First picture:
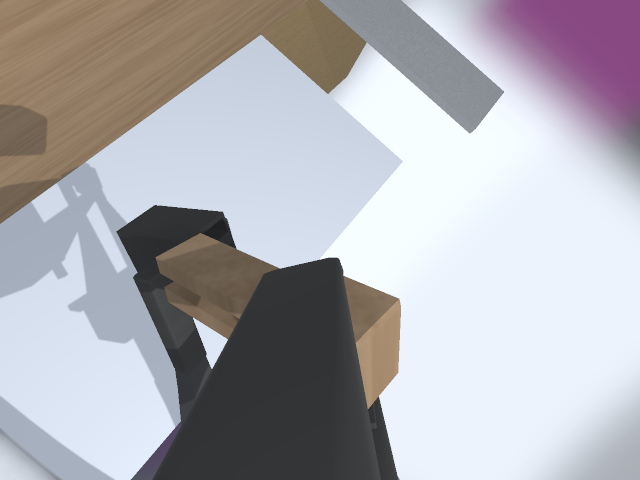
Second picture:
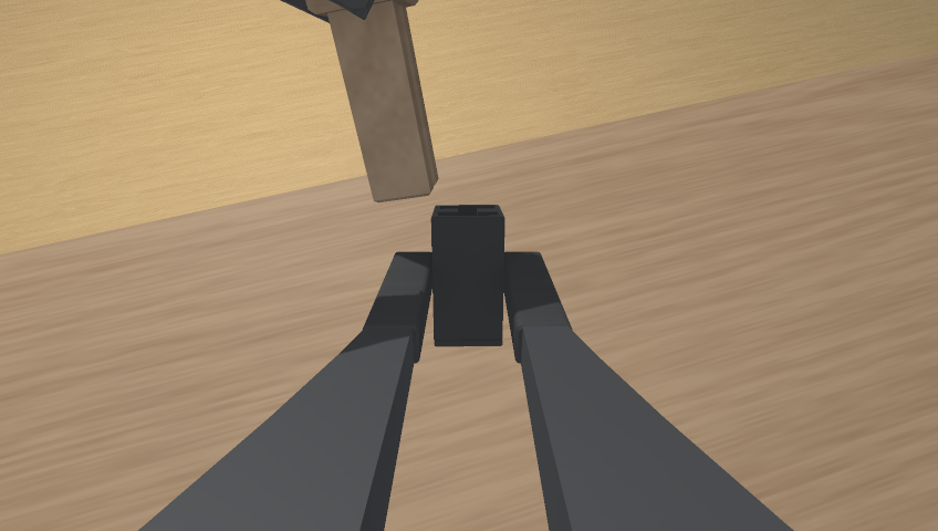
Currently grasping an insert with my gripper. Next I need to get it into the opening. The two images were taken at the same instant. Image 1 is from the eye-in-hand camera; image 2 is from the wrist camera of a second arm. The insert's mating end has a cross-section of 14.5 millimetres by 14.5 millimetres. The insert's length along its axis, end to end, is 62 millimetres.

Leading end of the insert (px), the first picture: (182, 266)
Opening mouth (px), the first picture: (215, 250)
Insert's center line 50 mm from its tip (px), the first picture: (327, 343)
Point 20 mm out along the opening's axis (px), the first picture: (266, 258)
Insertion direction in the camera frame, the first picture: [-0.83, -0.10, 0.55]
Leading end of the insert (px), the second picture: (408, 192)
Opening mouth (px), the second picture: (467, 210)
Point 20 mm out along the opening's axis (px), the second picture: (467, 126)
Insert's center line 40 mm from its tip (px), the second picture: (371, 21)
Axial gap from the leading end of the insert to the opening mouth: 3.7 mm
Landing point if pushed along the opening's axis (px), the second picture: (408, 206)
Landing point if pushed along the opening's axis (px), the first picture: (173, 264)
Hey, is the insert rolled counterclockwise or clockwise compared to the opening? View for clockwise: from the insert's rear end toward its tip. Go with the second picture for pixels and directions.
Clockwise
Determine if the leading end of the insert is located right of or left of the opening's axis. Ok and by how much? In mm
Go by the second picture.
Left, 14.9 mm
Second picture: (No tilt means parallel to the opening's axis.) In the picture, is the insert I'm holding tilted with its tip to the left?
No
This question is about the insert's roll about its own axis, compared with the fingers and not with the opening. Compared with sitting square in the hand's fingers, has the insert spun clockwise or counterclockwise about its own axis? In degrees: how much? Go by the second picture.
Clockwise, 7°
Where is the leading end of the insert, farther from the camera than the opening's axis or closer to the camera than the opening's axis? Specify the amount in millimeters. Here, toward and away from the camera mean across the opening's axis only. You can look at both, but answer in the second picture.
Farther, 6.5 mm
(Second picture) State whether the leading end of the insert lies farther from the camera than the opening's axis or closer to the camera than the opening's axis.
Farther
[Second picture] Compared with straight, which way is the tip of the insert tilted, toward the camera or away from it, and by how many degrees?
Away from the camera, 6°
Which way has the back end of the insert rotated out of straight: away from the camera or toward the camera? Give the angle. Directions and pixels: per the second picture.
Toward the camera, 6°
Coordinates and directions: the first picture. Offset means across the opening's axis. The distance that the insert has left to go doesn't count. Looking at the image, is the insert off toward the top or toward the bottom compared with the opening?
It's off toward the bottom of the image.
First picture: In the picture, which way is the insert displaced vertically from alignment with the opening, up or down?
Down
